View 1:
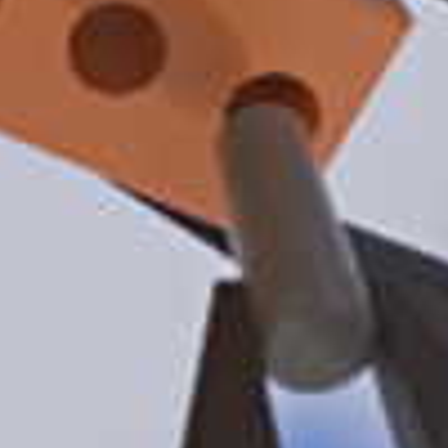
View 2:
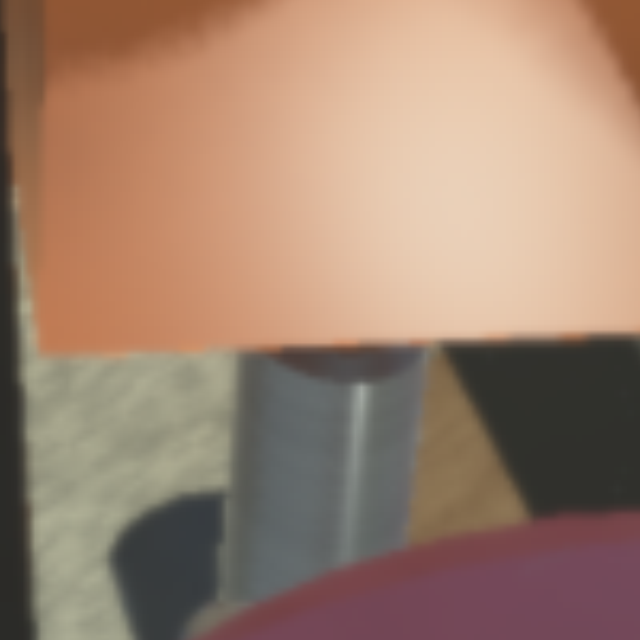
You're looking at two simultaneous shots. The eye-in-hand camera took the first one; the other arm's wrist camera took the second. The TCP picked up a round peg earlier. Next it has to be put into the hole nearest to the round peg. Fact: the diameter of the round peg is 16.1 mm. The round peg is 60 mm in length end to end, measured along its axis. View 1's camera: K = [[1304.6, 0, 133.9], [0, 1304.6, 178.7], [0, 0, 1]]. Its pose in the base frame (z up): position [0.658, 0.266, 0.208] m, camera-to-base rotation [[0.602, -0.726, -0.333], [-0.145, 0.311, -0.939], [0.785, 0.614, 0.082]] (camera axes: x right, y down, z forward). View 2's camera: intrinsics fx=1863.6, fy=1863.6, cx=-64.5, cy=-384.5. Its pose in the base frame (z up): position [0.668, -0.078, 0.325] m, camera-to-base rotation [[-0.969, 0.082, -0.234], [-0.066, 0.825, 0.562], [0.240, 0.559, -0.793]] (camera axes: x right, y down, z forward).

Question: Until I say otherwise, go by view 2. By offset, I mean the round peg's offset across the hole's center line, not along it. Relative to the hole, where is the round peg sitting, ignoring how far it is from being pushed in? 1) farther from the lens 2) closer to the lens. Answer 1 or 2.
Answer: 1

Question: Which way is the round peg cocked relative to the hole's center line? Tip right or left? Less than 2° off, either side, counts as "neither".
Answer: neither

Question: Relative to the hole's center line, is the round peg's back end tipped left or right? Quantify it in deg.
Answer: 0°

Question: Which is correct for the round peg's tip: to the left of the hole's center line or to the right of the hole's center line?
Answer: Right

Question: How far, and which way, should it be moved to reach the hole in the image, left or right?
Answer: 0.9 mm left
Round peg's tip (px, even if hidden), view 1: [261, 143]
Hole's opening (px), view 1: [271, 118]
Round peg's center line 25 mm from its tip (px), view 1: [281, 215]
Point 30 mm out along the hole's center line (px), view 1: [296, 199]
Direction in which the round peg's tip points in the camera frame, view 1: [-0.03, -0.45, 0.89]
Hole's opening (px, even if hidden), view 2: [330, 232]
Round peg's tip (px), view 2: [335, 298]
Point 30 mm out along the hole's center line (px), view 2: [305, 507]
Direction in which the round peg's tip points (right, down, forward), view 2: [0.00, -0.93, -0.37]
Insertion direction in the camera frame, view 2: [0.00, -0.93, -0.37]
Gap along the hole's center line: 9.0 mm
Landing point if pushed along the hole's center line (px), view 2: [343, 212]
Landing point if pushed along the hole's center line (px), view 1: [255, 121]
